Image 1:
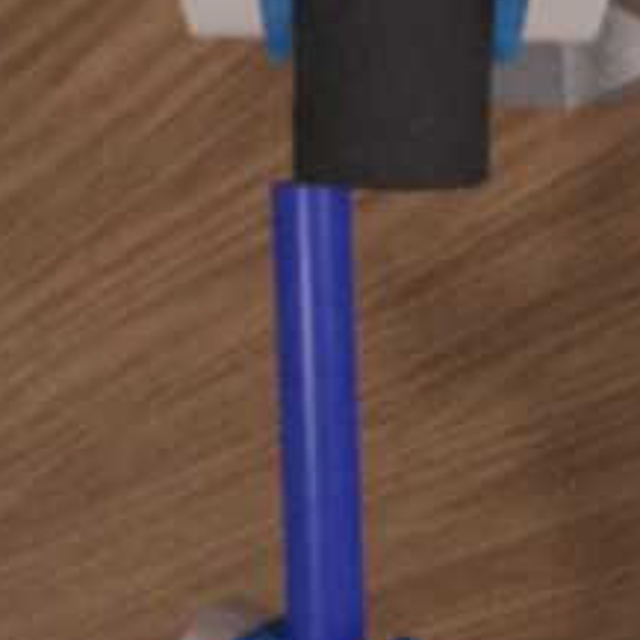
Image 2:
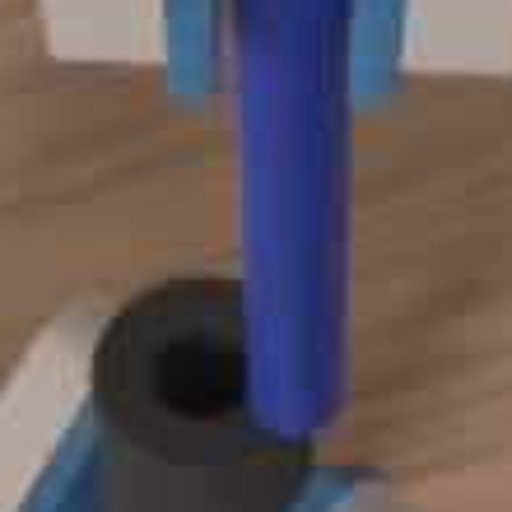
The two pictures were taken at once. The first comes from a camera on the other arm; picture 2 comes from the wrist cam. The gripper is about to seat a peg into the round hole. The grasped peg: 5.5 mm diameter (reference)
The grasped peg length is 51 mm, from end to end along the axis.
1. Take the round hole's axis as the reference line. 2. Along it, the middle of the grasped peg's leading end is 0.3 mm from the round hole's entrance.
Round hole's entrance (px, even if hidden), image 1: [390, 181]
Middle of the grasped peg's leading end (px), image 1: [310, 182]
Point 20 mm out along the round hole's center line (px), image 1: [385, 479]
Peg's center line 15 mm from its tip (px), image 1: [317, 398]
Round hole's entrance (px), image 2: [203, 368]
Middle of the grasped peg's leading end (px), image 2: [297, 394]
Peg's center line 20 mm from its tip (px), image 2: [294, 176]
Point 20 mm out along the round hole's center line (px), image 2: [192, 167]
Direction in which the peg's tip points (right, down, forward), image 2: [0.02, 0.65, 0.76]
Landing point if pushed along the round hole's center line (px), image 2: [297, 397]
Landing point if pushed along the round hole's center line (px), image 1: [310, 177]

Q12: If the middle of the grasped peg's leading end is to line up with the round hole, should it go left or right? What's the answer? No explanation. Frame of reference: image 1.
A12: Right

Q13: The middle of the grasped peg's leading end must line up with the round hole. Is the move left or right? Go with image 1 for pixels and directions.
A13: Right

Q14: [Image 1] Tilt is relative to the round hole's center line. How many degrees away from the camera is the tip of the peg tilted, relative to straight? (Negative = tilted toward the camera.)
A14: -2°

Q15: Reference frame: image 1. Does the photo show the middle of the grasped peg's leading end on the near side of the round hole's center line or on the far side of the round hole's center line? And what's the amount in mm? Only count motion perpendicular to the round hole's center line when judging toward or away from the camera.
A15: 2 mm to the far side

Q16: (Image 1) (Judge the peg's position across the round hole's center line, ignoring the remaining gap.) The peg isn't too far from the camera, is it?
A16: Yes, it is.

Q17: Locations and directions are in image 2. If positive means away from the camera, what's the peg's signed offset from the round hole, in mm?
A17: -2 mm
